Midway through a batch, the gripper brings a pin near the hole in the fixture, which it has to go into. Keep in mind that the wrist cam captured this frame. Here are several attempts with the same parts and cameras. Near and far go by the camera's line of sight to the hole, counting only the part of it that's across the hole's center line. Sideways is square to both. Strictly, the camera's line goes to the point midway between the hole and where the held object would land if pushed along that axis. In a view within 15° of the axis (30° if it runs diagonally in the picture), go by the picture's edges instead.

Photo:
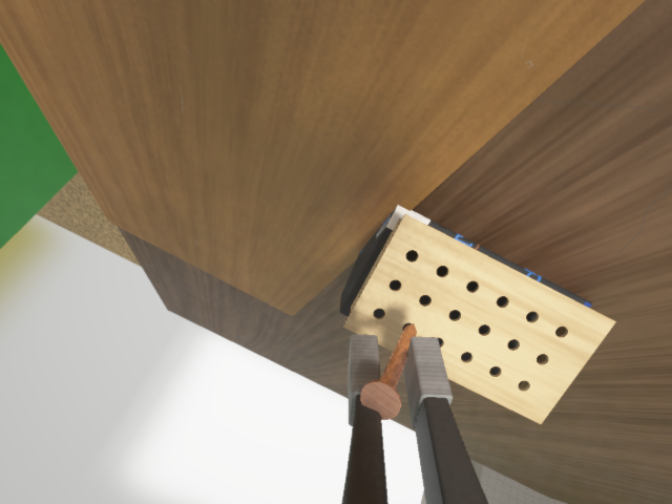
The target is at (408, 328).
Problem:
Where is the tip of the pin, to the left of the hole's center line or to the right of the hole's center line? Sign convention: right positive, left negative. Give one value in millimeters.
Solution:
+3
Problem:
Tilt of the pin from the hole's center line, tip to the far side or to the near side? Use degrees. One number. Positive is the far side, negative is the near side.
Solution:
+8
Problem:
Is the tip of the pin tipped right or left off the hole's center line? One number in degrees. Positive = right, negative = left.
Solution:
+17
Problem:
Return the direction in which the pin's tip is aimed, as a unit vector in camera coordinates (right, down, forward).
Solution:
[0.38, -0.18, 0.91]

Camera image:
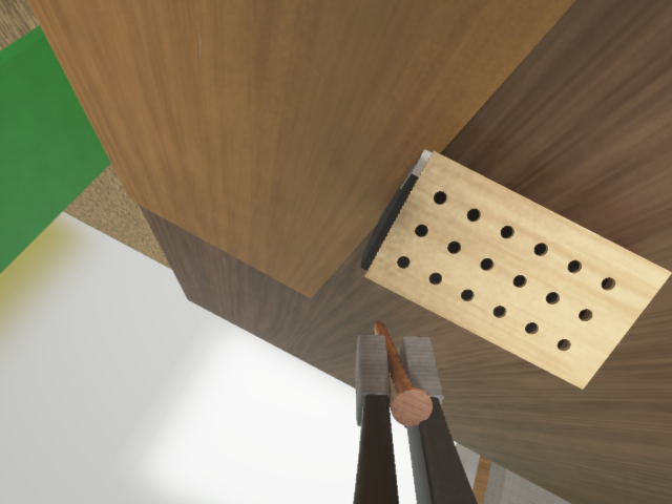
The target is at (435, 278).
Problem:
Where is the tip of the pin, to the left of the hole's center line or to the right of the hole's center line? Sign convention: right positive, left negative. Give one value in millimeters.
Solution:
-30
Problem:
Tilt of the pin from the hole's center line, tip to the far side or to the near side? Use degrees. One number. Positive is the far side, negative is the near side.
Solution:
-5
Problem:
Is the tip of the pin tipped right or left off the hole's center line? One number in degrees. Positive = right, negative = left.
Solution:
-7
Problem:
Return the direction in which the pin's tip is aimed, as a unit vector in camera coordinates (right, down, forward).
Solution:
[-0.04, -0.22, 0.97]

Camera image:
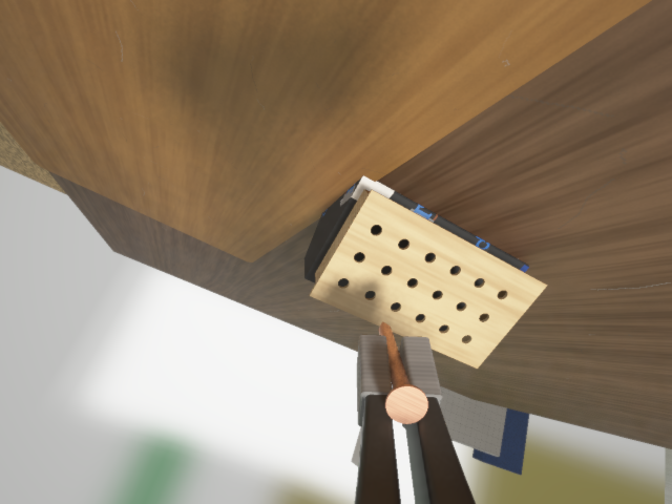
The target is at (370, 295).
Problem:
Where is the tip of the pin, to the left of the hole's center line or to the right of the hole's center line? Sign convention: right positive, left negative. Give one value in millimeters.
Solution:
+1
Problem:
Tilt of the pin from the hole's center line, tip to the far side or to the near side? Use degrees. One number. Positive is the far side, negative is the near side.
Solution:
+13
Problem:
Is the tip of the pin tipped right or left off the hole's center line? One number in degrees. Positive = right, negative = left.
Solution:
+2
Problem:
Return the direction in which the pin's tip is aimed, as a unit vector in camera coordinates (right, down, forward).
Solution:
[0.03, -0.19, 0.98]

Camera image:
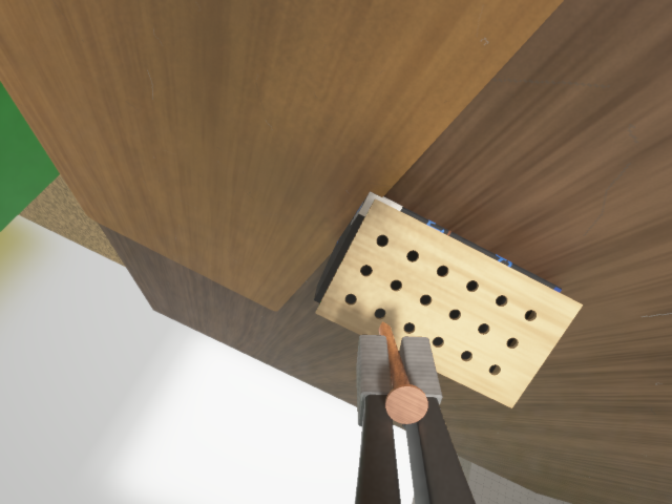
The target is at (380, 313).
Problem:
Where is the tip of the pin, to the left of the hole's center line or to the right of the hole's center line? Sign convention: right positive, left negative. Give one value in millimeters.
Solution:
0
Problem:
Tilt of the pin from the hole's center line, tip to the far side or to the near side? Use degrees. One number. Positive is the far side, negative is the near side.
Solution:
0
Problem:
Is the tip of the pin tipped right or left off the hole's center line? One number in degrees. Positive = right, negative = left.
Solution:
0
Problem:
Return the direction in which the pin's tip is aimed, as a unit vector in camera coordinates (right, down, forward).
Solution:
[0.03, -0.19, 0.98]

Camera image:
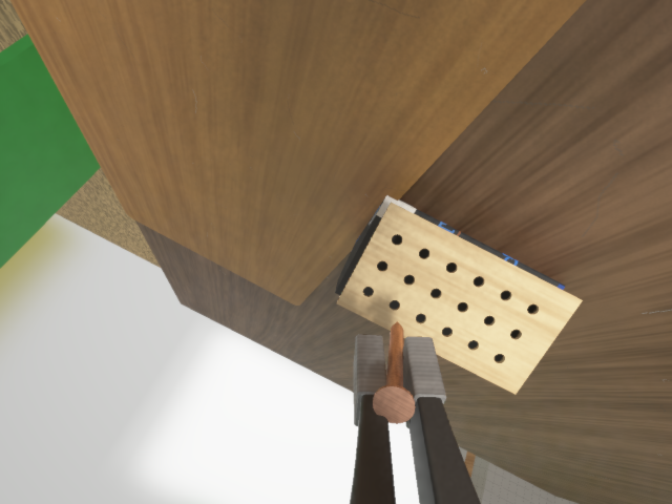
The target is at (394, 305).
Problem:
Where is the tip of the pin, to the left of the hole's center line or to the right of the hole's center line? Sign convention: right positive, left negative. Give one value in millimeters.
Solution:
-1
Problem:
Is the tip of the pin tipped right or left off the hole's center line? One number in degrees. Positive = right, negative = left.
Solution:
+6
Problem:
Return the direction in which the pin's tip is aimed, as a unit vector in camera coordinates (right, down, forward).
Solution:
[0.20, -0.20, 0.96]

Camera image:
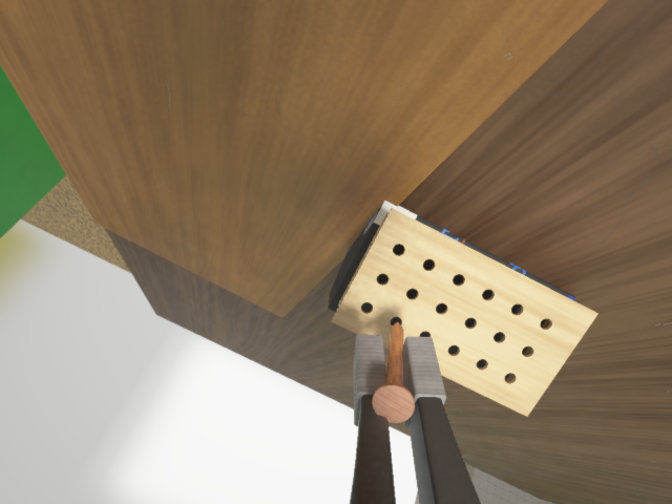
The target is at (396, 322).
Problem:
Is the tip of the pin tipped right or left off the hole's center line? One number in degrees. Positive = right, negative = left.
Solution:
+10
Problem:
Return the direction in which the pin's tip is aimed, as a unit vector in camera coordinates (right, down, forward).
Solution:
[0.20, -0.19, 0.96]

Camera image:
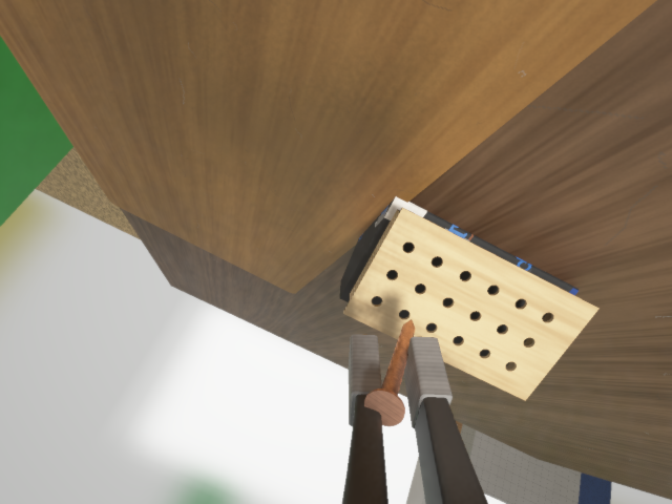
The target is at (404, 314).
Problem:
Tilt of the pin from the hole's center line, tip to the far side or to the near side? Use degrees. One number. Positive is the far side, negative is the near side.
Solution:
+7
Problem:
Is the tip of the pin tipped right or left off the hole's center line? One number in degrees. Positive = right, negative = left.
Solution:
+16
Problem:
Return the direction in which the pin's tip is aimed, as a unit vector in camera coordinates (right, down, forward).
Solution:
[0.34, -0.25, 0.91]

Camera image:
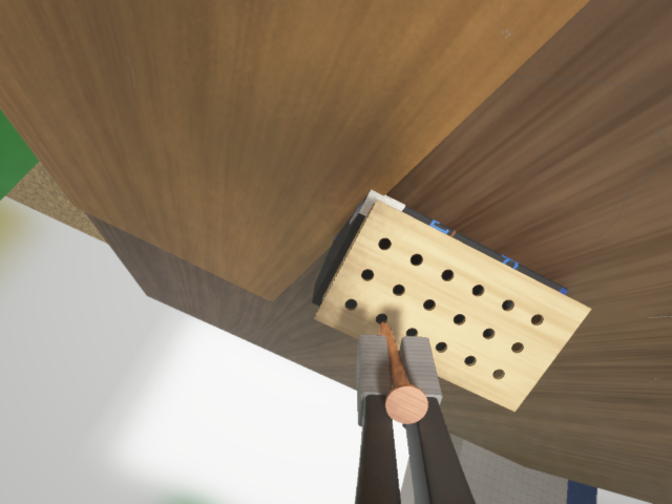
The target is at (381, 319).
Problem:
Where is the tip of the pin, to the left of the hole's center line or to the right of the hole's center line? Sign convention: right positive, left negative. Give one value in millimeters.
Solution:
0
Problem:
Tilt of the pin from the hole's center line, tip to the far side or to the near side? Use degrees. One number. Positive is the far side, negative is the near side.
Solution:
+3
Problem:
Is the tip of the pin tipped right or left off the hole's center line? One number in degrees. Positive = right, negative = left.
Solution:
0
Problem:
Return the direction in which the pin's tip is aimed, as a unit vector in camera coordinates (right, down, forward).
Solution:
[0.03, -0.19, 0.98]
